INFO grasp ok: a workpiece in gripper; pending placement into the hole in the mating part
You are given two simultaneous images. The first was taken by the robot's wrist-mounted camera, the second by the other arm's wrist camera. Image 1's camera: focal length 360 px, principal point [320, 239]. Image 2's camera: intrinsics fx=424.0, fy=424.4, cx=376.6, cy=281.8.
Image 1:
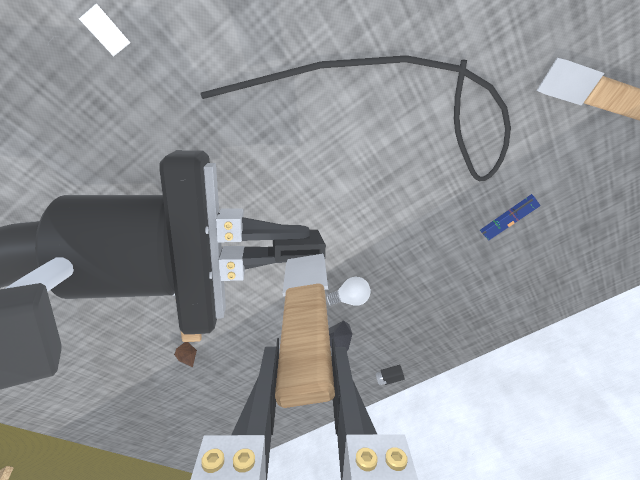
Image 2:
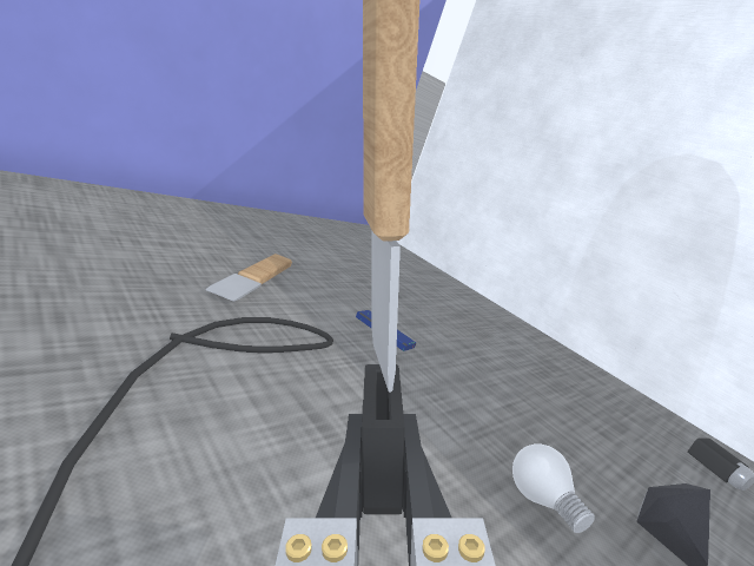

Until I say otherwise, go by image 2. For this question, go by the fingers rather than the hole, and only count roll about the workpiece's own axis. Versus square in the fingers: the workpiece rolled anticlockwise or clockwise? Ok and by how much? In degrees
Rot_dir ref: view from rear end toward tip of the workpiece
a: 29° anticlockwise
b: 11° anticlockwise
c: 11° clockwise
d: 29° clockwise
b
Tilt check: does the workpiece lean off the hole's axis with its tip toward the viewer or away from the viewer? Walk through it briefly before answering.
Tip at [382, 366]
50 mm back along its center line: [385, 219]
If it were straight, that would be at [382, 213]
The difference has a component of 4.1 px toward the viewer
At about 0.59 px/mm, that's 4.1 / 0.59 = 6.9 mm
Its rear end leans asin(6.9 / 50) = 8° that way, so its tip points away from the viewer
Final answer: Away
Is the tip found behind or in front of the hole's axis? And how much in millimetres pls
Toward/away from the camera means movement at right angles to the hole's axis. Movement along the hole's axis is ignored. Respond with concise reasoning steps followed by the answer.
Image 2: tip at [382, 366], hole at [382, 392]
Image 1: tip at [305, 257], hole at [300, 252]
Let g be the gap along the axis, d the offset away from image 2's camera, and s the offset to the right in image 2
s ≈ -0.2 mm
In image 2 it looks 8.2 mm out along the axis: 0.84 g + 0.54 d = 8.2
In image 1 it looks 2.3 mm across the axis (right is positive): 0.95 d - 0.31 s = 2.3
Solving: g = 8.2 mm, d = 2.4 mm
Final answer: Behind, 2.4 mm
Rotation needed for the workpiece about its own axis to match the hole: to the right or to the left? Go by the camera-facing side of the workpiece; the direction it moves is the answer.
Left
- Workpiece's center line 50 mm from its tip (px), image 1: [305, 293]
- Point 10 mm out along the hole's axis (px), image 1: [302, 258]
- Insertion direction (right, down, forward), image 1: [-0.18, -0.36, 0.92]
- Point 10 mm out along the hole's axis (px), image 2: [382, 365]
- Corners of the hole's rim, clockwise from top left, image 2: [376, 370], [387, 370], [389, 418], [376, 418]
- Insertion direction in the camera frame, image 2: [0.00, 0.95, 0.31]
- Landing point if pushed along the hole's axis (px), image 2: [381, 388]
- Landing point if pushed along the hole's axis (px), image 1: [303, 252]
